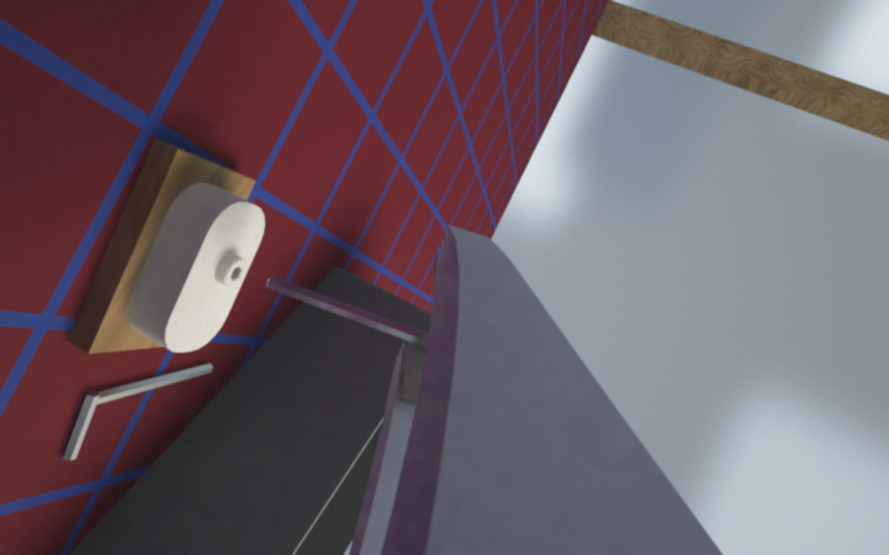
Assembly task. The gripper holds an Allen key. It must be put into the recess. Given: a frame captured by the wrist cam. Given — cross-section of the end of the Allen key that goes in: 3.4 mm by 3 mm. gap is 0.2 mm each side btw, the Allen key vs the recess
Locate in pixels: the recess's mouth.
(236, 273)
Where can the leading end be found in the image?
(270, 282)
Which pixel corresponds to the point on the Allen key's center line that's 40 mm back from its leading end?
(424, 339)
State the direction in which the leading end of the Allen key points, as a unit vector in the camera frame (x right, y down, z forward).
[-0.93, -0.33, 0.16]
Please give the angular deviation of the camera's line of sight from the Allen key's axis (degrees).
66°
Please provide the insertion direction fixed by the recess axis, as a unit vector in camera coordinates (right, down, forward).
[-0.88, -0.42, 0.21]
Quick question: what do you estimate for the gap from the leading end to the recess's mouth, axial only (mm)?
9.5 mm
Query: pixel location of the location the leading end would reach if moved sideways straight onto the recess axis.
(268, 289)
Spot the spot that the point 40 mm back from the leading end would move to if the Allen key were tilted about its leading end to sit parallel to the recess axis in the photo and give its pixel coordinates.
(415, 357)
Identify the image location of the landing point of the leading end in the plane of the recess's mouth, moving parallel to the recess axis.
(238, 265)
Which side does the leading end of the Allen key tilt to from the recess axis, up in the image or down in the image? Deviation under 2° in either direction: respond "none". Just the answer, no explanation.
down
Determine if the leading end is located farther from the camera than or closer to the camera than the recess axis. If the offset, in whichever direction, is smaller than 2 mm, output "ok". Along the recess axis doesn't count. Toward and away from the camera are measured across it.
ok
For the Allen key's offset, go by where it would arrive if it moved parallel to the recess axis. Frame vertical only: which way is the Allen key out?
Toward the top
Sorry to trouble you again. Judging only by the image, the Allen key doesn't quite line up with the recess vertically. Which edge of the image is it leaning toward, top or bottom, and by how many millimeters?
Top, 1.9 mm
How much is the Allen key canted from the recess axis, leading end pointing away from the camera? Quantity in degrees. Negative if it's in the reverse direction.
-2
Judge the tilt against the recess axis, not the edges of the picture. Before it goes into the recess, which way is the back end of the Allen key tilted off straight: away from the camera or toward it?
The back end is tilted 2° away from the camera.
